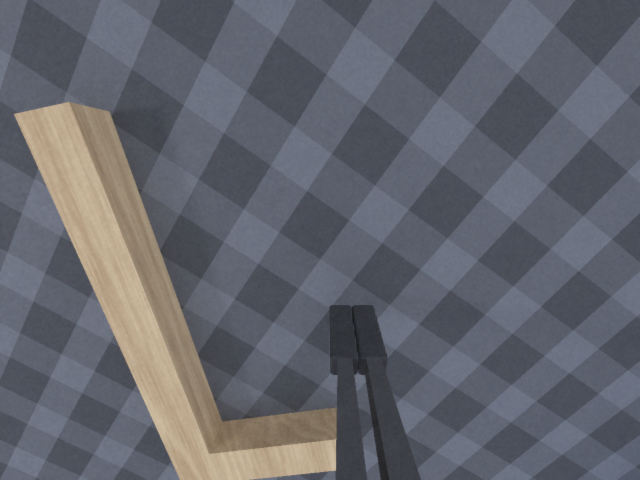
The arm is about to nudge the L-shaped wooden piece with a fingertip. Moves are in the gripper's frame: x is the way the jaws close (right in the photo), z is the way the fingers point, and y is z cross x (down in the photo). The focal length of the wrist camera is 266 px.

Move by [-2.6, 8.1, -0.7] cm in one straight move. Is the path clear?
No.

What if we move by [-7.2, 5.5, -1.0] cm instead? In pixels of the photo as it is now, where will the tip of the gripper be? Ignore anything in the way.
[185, 427]

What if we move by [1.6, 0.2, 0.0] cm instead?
[390, 317]

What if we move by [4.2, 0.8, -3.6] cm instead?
[515, 420]
